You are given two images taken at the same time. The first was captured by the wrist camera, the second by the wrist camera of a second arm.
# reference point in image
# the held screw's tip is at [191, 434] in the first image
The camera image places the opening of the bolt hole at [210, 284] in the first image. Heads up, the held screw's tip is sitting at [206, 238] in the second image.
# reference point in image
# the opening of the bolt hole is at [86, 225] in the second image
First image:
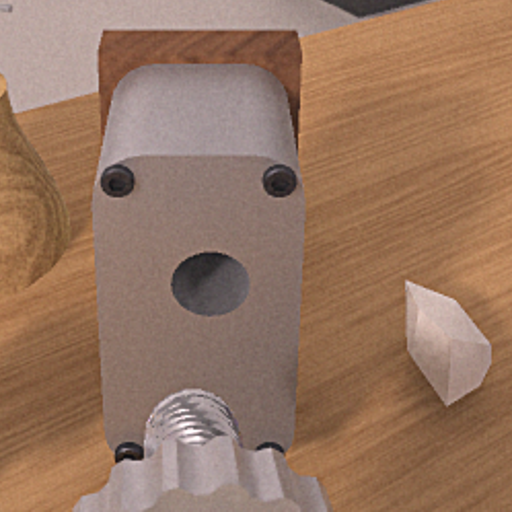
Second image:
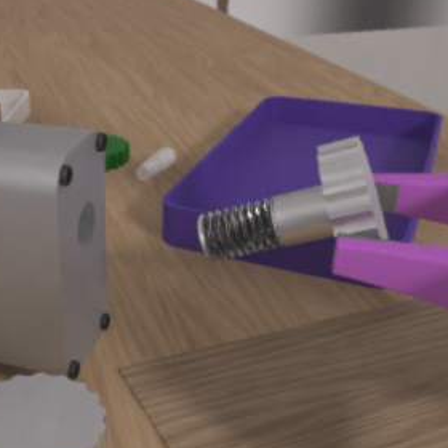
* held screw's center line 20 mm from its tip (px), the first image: [197, 500]
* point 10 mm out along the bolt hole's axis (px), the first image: [210, 317]
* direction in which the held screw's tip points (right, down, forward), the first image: [-0.06, -0.02, 1.00]
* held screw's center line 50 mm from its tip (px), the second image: [370, 200]
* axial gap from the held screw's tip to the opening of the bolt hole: 42 mm
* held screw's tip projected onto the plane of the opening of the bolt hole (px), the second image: [82, 220]
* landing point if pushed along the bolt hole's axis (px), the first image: [194, 271]
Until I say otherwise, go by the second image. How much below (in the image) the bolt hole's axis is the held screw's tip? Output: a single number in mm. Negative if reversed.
-1
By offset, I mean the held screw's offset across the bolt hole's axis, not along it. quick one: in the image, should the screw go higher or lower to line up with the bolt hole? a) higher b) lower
b
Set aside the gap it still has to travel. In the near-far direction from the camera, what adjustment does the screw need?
Move it farther from the camera.
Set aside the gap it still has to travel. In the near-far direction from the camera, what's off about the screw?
It's too near the camera.
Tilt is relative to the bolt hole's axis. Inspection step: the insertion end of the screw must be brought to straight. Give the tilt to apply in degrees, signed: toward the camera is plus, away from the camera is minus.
7°
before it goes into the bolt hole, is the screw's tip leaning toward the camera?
no
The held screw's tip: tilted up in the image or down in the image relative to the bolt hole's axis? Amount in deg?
down, 20°
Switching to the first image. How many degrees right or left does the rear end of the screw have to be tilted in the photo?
3° left.
